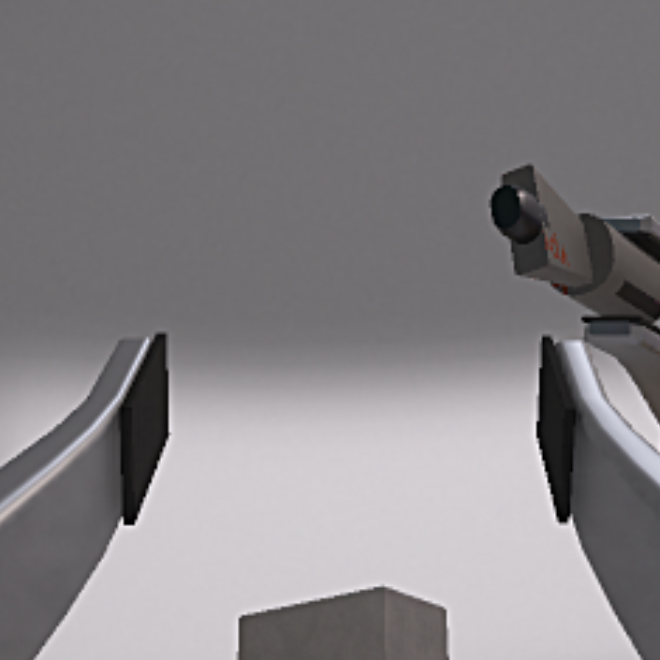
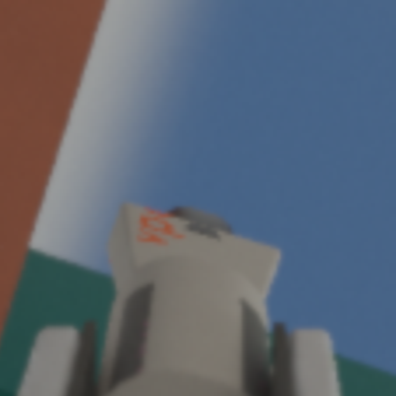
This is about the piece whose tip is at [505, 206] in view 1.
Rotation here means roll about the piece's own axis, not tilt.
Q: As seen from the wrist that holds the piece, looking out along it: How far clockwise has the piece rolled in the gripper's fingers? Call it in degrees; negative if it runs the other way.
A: 17

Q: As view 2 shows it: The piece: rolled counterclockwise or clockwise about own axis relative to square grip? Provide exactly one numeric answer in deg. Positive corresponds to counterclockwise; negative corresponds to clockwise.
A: -17
